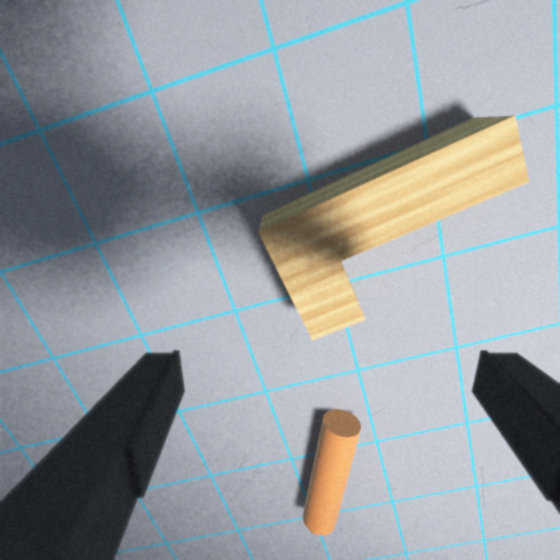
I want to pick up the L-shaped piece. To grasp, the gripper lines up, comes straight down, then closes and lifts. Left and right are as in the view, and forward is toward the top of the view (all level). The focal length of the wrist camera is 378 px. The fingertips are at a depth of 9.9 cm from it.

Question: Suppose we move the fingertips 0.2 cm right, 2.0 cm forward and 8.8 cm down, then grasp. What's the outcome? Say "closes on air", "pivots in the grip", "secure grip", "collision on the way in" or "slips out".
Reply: collision on the way in
